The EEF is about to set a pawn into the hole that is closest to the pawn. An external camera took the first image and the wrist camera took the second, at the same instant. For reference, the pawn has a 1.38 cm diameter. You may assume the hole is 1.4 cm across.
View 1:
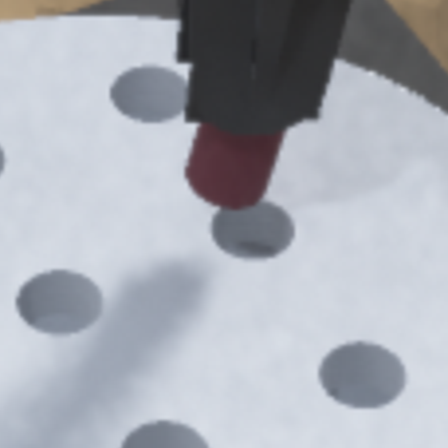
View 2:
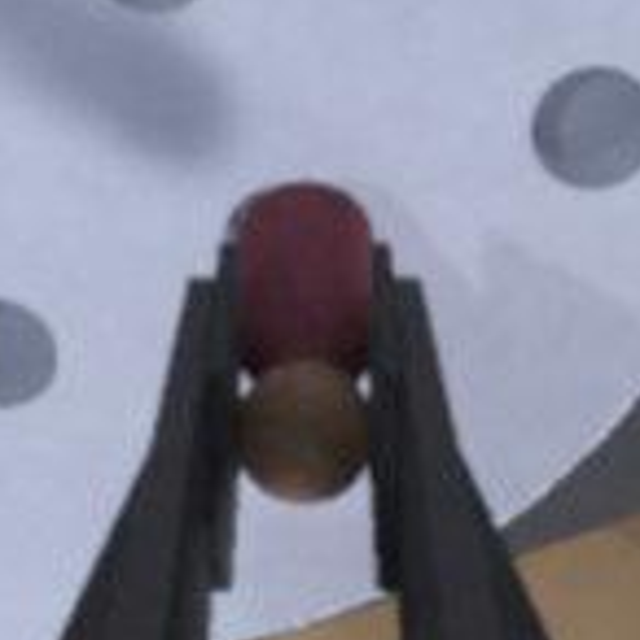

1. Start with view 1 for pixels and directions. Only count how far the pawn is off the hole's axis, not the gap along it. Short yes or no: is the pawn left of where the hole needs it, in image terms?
Yes

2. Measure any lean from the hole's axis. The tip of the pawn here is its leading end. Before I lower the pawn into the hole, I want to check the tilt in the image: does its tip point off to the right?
No

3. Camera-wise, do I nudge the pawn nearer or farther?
nearer

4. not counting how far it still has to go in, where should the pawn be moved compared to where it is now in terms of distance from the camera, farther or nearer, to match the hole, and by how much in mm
nearer, 1.4 mm
